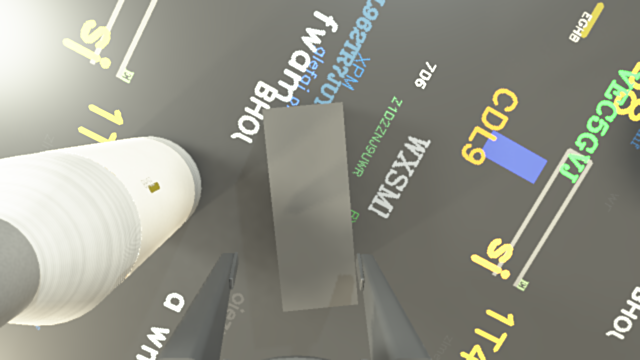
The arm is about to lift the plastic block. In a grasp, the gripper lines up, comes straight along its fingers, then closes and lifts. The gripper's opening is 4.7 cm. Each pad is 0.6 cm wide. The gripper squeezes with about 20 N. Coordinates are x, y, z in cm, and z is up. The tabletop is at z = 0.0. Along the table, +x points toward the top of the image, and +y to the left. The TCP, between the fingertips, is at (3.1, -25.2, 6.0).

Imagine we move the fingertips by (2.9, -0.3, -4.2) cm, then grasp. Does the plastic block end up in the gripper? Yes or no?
Yes
